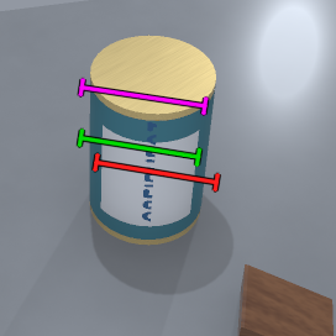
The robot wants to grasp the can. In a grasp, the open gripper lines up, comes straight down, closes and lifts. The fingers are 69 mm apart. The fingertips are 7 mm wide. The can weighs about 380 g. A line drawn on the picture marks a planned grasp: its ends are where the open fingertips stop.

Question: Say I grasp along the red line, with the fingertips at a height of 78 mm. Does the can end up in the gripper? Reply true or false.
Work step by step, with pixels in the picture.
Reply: Open fingertips: (96, 162) and (216, 182)
Way in: clear.
Between the pads: nothing. They close 9 mm to the side of it.
Answer: false
